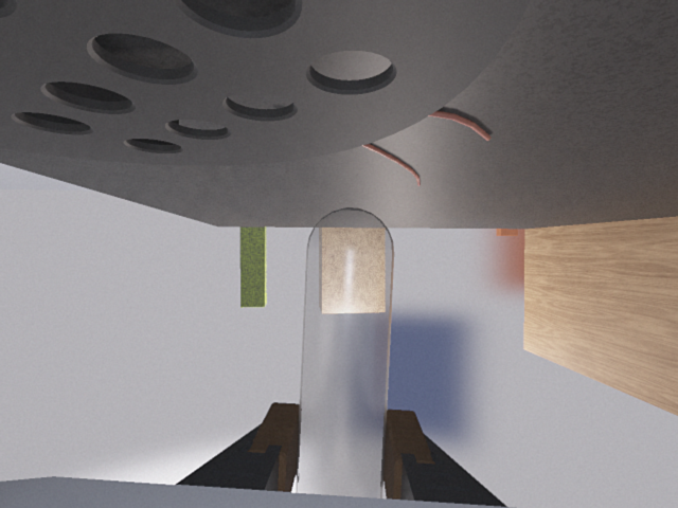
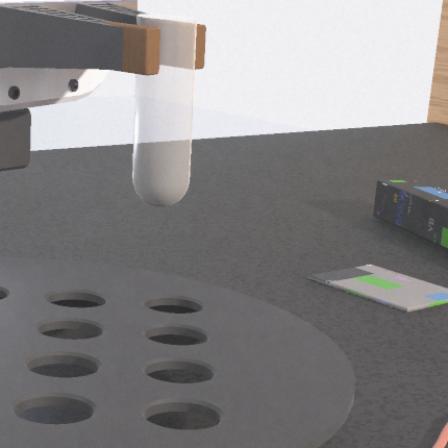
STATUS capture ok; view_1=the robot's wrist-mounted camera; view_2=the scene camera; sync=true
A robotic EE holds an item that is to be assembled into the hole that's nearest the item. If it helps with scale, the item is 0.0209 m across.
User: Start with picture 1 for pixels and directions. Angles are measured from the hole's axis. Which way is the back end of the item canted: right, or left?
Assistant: It's canted left.
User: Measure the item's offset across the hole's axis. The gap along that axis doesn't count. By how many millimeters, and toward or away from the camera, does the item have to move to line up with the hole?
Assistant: 9.2 mm away from the camera.
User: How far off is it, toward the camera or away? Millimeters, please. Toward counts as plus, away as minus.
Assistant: +9.2 mm
